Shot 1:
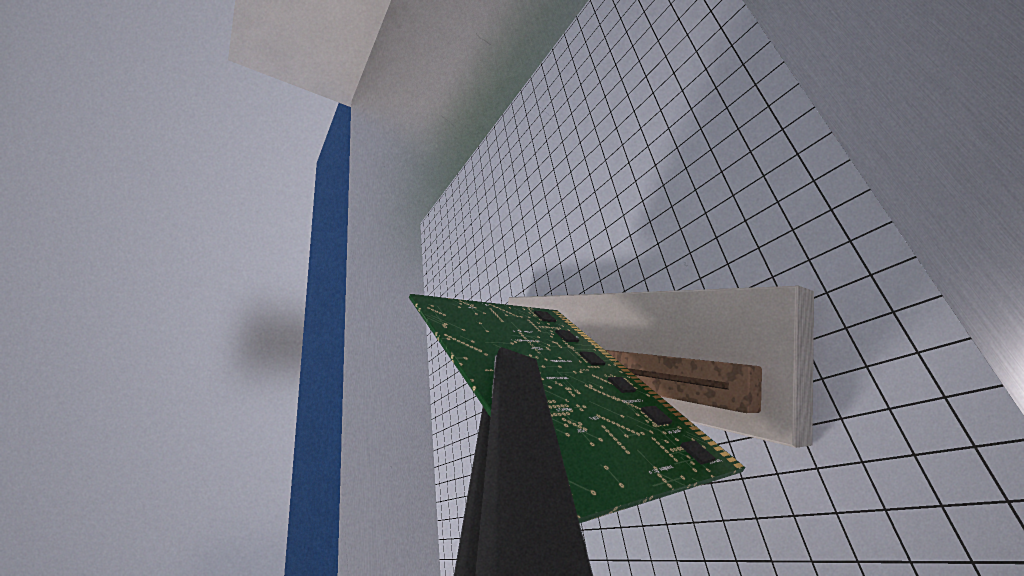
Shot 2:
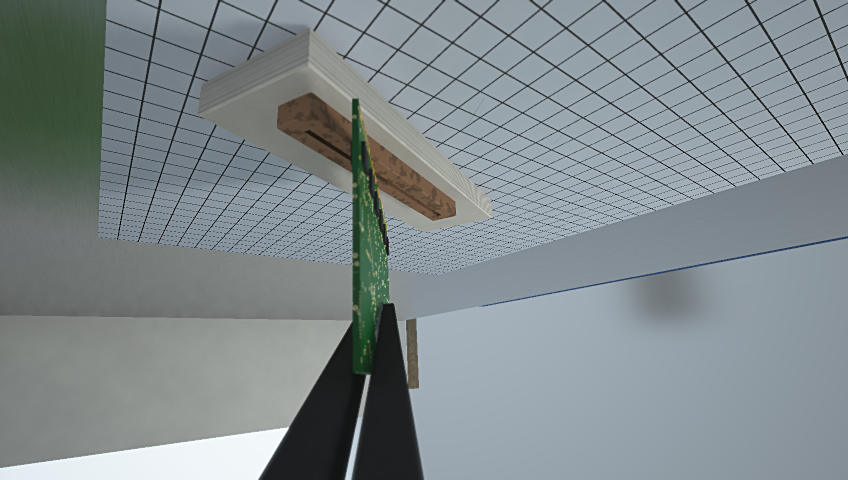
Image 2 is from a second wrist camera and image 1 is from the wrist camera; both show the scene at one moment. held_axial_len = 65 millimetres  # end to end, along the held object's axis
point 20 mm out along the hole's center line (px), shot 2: (390, 234)
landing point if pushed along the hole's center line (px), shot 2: (374, 172)
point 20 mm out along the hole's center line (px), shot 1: (570, 365)
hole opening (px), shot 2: (389, 183)
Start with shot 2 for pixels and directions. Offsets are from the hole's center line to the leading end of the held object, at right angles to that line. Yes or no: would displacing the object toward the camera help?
No
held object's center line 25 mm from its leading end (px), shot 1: (577, 373)
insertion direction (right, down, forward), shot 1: [0.81, 0.15, 0.56]
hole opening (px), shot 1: (611, 368)
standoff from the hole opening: 2.4 mm
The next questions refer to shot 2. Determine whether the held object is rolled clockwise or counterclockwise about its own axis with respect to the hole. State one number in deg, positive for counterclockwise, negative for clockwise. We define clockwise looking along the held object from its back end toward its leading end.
-29
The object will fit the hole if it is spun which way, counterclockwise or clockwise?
counterclockwise
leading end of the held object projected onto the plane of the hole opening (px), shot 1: (634, 373)
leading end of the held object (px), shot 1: (629, 373)
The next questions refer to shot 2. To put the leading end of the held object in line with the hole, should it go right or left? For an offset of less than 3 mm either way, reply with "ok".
right
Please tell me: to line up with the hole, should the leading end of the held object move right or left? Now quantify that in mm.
5.3 mm right
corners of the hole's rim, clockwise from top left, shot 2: (308, 134), (313, 132), (439, 214), (436, 214)
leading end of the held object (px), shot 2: (374, 178)
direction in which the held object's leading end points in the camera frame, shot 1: [0.79, 0.12, 0.60]
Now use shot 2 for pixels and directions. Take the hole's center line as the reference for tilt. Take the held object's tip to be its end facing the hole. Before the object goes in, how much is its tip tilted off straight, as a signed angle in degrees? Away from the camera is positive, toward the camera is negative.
+3°
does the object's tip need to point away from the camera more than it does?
no
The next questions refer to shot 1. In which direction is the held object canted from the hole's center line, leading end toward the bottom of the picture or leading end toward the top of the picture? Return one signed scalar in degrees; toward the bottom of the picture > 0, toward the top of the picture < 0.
-2
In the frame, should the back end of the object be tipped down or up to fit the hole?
up
